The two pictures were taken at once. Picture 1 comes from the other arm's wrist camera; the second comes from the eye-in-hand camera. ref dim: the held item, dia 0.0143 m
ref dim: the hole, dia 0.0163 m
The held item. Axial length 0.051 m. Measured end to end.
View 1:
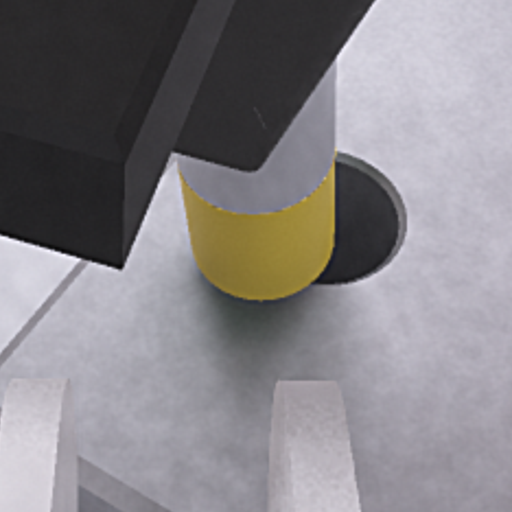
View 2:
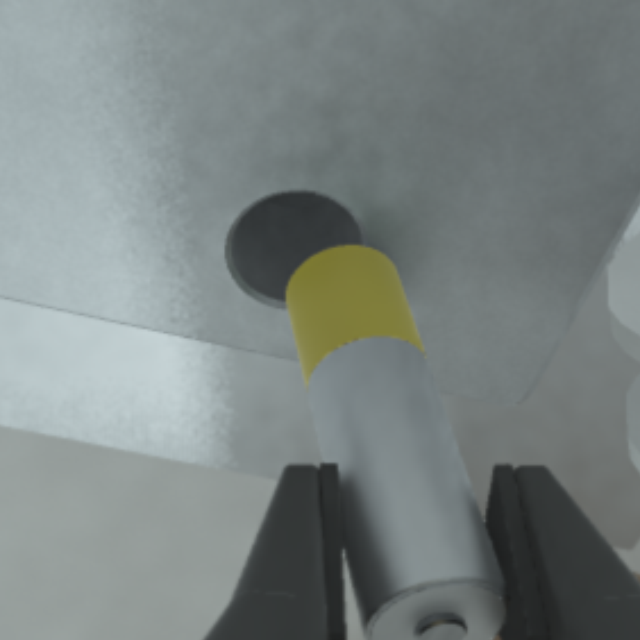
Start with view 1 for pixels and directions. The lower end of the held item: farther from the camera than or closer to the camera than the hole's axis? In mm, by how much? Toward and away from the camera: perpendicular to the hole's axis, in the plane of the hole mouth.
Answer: closer, 4.9 mm

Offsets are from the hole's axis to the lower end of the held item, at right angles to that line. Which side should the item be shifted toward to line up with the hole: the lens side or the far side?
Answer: the far side

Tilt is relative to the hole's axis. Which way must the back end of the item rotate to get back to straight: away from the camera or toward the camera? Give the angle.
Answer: Away from the camera, 8°

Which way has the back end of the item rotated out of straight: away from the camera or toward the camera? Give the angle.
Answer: Toward the camera, 8°
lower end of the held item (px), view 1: [262, 238]
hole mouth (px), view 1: [320, 214]
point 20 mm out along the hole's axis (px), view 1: [341, 80]
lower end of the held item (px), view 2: [341, 289]
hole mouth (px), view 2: [296, 252]
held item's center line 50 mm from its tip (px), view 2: [438, 625]
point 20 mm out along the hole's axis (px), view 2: [298, 355]
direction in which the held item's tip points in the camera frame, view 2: [-0.12, -0.72, 0.69]
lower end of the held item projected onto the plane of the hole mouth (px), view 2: [341, 284]
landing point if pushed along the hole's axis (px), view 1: [261, 245]
